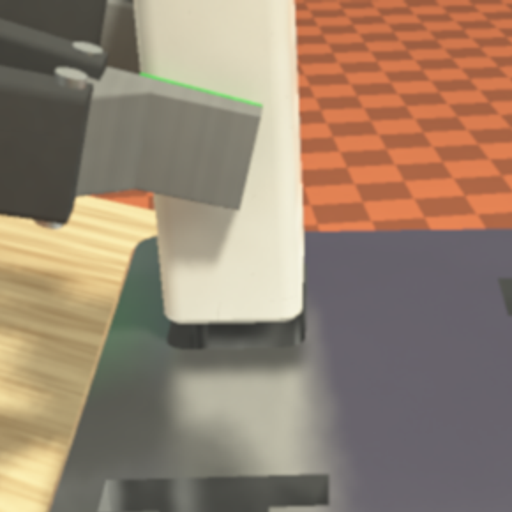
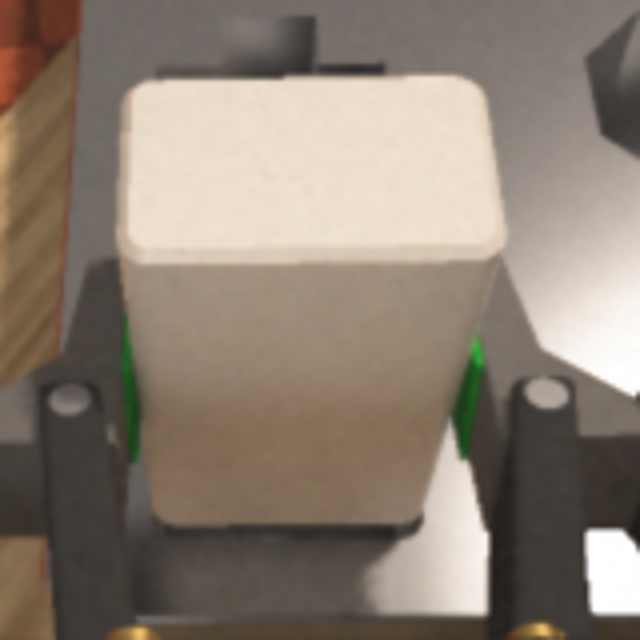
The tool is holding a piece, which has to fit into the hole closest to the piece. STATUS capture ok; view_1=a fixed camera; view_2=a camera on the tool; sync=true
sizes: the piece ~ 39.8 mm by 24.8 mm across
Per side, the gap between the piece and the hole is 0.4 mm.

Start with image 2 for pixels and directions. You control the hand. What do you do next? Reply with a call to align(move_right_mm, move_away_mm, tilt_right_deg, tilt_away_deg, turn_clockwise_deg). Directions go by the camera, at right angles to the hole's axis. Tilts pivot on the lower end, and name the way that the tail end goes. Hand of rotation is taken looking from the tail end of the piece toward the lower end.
align(0.3, 0.2, 0, 0, 0)
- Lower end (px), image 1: (238, 280)
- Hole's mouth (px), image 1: (241, 301)
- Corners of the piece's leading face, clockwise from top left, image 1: (189, 243), (298, 242), (294, 321), (171, 323)
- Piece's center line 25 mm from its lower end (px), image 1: (230, 156)
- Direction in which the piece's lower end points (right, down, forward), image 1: [-0.02, 0.86, 0.51]
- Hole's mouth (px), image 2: (286, 462)
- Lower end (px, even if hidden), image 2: (285, 450)
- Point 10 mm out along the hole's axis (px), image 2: (288, 432)
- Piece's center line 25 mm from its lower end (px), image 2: (291, 367)
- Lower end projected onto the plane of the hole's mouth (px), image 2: (284, 463)
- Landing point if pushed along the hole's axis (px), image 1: (240, 300)
